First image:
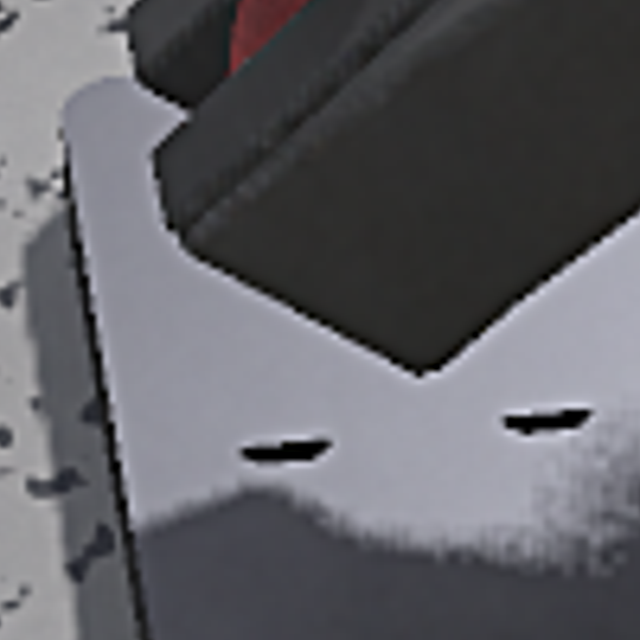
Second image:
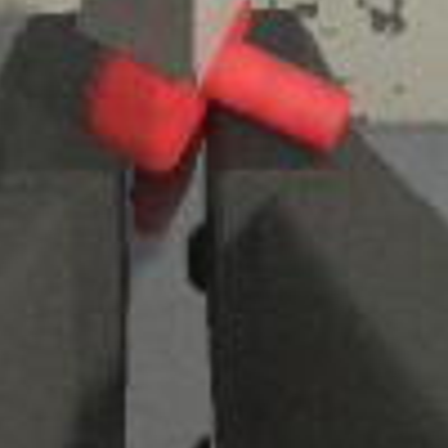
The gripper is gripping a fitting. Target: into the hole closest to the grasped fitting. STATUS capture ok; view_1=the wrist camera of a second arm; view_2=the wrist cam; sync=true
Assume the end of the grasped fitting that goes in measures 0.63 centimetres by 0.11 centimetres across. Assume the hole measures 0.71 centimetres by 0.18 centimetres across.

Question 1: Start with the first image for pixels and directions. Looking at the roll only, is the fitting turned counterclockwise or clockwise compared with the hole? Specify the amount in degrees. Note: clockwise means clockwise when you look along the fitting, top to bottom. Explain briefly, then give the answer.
Across its bottom, its midline runs from [263, 292] to [344, 311]
Matched to the hole, that would run from [261, 306] to [345, 297]
So it's rolled about 28° clockwise
Answer: 28° clockwise

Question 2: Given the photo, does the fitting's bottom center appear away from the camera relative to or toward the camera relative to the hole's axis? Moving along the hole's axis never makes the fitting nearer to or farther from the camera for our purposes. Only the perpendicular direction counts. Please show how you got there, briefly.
The first image: bottom at [303, 302], hole at [286, 452]
The second image: bottom at [169, 213], hole at [195, 257]
Let g be the gap along the axis, d the offset away from the first image's camera, and s the offset to the right in the first image
s ≈ 1.1 mm
In the first image it looks 10.8 mm out along the axis: 0.67 g + 0.74 d = 10.8
In the second image it looks -2.5 mm across the axis (right is positive): 0.99 d - 0.11 s = -2.5
Solving: g = 18.8 mm, d = -2.4 mm
Answer: Toward

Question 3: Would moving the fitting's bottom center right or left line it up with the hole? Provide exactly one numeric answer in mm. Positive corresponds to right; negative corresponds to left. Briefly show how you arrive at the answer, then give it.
Bottom at [303, 302], hole at [286, 452]
Gap along the axis ≈ 18.8 mm
Pushed straight in, it lands at [300, 476]
Its miss has a component of 14.6 px right
Scale that way ≈ 13.09 px/mm
Offset = 14.6 / 13.09 = 1.1 mm
Answer: -1.1

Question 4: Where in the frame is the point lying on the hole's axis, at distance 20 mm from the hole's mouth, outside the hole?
[288, 266]

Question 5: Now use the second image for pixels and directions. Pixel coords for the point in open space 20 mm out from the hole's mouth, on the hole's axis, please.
[198, 202]

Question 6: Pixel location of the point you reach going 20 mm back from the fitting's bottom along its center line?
[168, 145]

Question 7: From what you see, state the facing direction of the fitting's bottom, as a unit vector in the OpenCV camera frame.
[0.02, 0.43, 0.90]

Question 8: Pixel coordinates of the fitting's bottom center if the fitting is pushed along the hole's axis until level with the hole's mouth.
[169, 264]

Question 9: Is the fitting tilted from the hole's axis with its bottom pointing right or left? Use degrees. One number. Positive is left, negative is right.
0

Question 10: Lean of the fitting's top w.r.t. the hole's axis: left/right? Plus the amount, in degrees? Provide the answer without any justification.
0°

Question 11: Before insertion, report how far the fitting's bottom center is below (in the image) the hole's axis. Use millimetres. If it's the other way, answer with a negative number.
0.7
